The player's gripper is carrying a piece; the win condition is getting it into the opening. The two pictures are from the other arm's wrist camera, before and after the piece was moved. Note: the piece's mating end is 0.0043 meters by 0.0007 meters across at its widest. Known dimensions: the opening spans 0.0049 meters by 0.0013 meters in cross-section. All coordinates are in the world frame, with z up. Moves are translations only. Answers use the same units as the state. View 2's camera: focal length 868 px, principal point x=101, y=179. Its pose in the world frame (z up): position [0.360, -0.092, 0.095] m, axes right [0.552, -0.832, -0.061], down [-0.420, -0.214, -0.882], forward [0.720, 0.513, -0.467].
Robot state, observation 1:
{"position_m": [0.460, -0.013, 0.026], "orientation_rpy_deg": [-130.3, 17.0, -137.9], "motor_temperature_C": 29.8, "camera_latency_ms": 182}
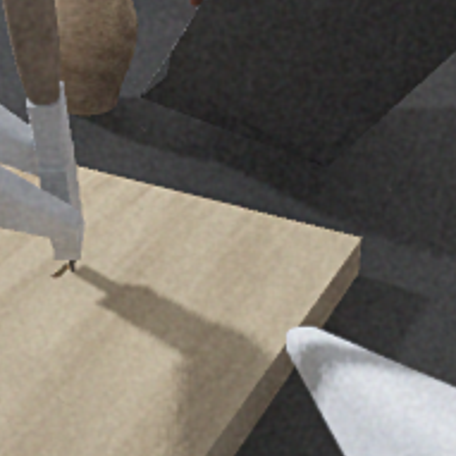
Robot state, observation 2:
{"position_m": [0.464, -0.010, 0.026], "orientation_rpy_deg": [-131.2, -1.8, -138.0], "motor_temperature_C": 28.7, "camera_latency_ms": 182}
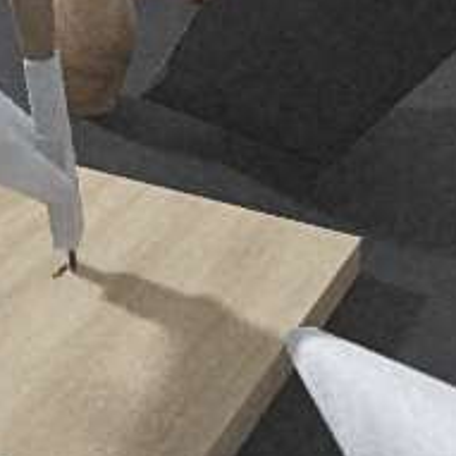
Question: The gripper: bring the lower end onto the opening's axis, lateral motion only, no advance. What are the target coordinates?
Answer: [0.462, -0.009, 0.026]

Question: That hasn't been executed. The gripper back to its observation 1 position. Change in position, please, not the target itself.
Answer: [-0.004, -0.003, 0.000]
